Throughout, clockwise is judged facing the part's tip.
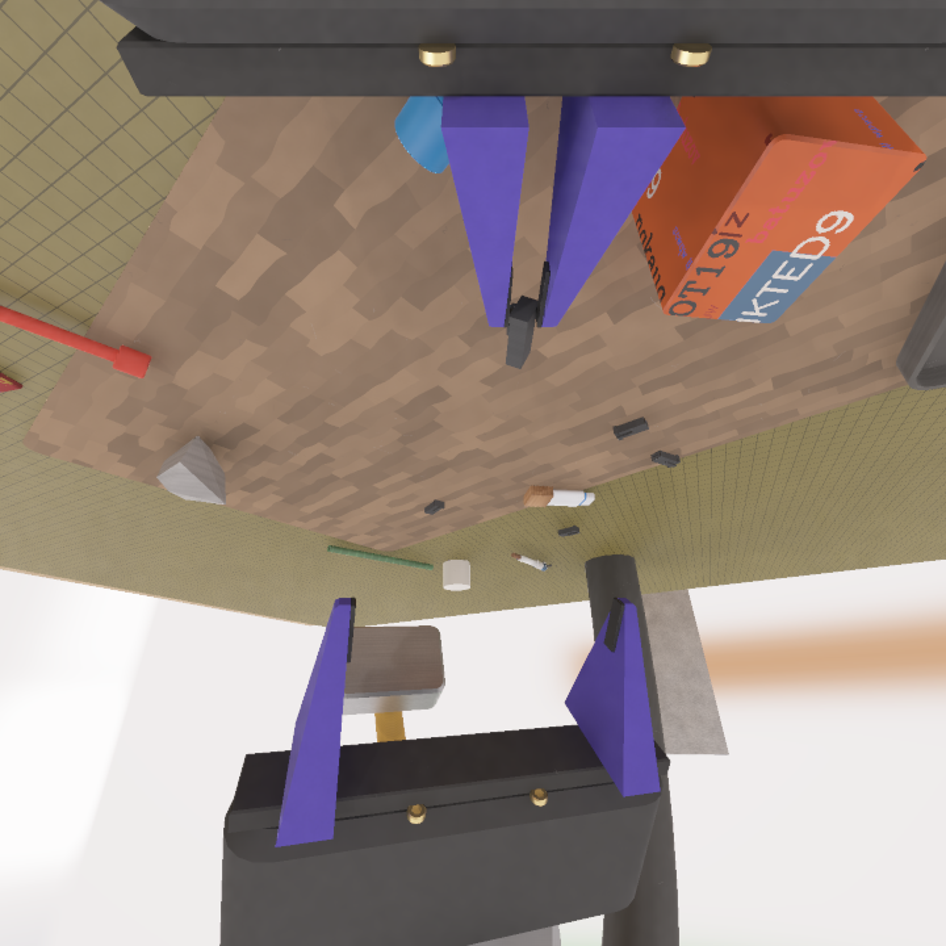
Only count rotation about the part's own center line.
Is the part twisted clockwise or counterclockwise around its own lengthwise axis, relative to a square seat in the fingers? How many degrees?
Counterclockwise, 25 degrees
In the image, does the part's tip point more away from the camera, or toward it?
Away
